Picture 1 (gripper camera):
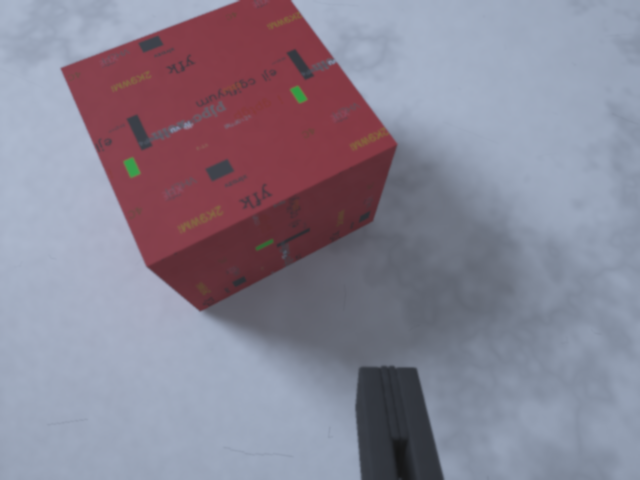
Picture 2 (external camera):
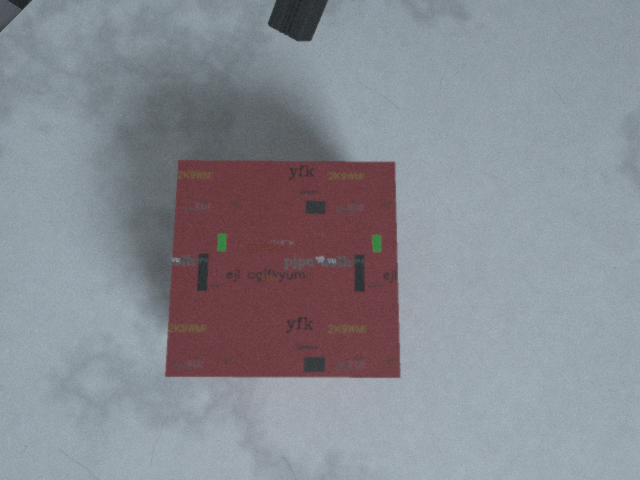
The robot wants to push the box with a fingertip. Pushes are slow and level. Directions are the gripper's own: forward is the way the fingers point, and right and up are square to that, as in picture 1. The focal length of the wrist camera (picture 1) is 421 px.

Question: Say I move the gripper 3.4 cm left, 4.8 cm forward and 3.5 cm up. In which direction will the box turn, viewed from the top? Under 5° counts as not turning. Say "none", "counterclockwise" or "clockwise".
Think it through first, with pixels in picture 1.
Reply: The push goes from [384, 386] to [257, 168].
In picture 1, it goes mostly up.
The center of mass is at [238, 155]. Projected to the push's height, it's at [227, 120].
The push's line passes through the center of mass.
Pushing up, through the center of mass, slides it with almost no turn.
Answer: none
